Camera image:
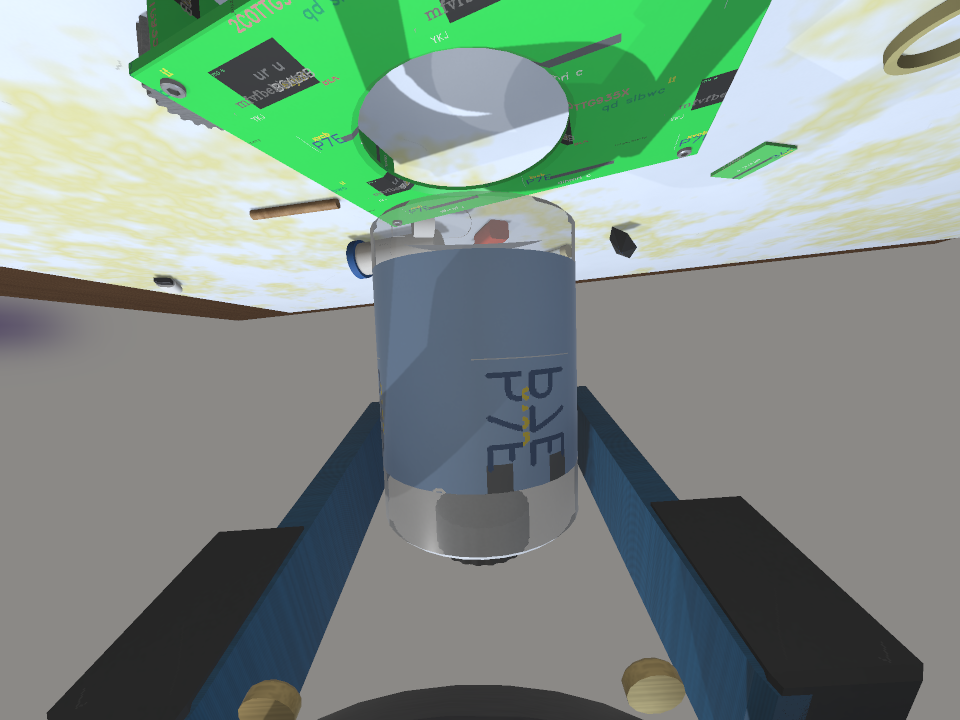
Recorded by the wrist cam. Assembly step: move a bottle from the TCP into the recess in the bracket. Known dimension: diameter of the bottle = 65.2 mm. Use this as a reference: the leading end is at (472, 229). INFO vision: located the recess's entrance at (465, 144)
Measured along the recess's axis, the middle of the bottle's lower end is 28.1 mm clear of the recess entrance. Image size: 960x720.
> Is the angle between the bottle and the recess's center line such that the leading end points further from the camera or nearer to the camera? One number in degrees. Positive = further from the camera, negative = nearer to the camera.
-3.8
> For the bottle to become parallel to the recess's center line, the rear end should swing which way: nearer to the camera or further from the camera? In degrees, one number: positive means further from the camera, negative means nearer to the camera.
-3.8
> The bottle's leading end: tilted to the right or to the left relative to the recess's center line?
right
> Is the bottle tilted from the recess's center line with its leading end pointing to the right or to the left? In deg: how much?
right, 2.6°
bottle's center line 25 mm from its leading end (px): (475, 305)
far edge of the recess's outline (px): (469, 193)
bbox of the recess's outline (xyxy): [358, 54, 569, 193]
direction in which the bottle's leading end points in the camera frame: [-0.03, -1.00, -0.08]
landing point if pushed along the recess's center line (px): (466, 144)
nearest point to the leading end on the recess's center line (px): (472, 229)
